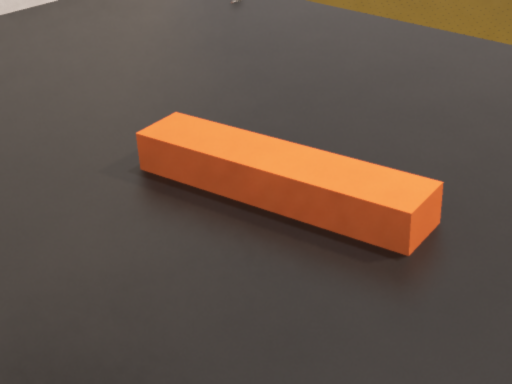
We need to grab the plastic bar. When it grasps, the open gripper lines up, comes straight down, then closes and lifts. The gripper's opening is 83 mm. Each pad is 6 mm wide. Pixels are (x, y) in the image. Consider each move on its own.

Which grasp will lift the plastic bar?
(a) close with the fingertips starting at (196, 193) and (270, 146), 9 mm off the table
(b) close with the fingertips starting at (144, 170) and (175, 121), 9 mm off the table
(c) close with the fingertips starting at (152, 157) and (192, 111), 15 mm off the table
(a)
